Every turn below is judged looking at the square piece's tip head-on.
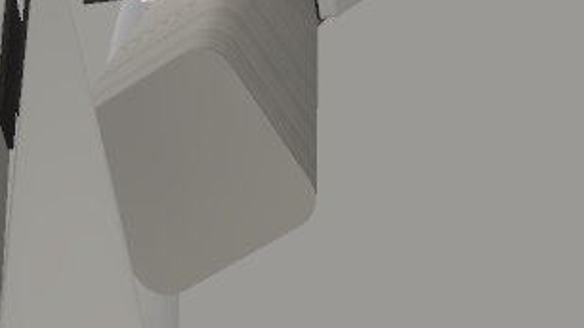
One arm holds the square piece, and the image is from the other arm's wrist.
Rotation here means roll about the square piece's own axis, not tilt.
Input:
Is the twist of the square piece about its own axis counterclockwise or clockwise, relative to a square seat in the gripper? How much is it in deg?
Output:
Counterclockwise, 25 degrees

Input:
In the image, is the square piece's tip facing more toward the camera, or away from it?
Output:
Toward
